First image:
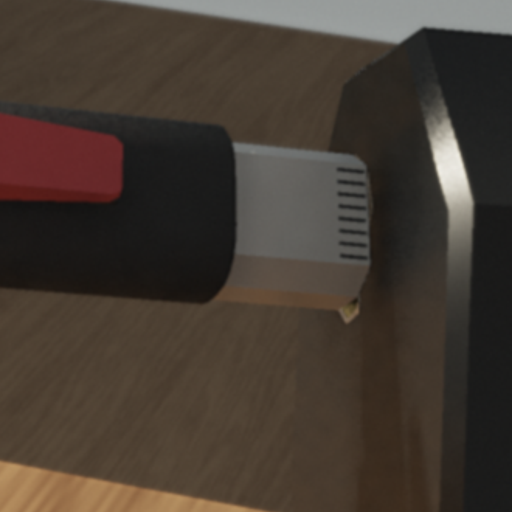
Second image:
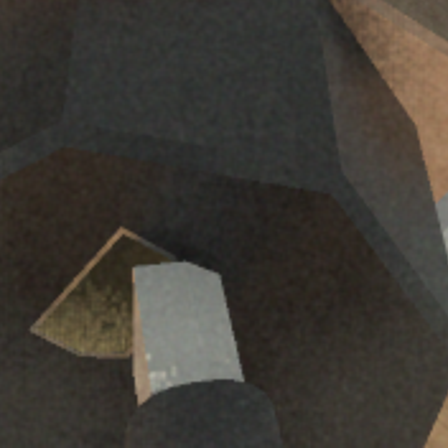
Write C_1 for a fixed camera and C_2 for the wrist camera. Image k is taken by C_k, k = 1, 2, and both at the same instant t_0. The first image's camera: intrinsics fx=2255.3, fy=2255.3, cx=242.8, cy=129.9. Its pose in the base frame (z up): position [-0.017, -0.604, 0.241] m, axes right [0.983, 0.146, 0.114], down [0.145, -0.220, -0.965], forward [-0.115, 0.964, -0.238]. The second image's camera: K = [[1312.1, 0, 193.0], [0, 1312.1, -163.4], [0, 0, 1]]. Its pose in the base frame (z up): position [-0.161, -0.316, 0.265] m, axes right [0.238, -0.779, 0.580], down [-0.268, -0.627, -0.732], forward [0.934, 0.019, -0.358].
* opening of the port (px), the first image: (355, 244)
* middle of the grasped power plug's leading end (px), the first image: (353, 227)
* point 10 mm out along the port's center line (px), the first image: (274, 238)
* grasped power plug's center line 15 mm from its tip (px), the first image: (234, 216)
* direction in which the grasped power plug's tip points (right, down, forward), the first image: [0.94, 0.10, 0.32]
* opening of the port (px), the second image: (117, 302)
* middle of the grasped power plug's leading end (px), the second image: (175, 316)
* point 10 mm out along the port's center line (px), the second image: (112, 370)
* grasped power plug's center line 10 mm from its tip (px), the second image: (188, 387)
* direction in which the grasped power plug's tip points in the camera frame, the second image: [-0.15, -0.46, 0.87]
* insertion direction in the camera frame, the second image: [0.00, -0.44, 0.90]
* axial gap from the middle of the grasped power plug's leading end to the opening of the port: 2 mm
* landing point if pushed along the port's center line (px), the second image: (175, 303)
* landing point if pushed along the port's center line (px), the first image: (369, 228)
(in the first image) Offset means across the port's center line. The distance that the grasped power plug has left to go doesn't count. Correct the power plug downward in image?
Yes
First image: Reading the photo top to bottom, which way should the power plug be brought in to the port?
Toward the bottom
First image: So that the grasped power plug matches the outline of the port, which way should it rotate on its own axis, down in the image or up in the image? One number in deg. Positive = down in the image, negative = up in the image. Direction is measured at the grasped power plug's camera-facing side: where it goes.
35
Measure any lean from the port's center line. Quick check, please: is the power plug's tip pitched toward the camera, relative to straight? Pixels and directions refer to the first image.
No
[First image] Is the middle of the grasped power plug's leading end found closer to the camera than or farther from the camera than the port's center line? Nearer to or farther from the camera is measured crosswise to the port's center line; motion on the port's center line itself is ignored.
closer
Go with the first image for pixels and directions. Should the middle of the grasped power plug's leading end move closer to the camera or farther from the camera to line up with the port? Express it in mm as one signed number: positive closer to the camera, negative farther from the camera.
-7
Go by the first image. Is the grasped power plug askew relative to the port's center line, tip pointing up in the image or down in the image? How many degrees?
1° down
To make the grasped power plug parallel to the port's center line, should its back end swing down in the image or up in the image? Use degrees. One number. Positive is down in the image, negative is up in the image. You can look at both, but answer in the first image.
1
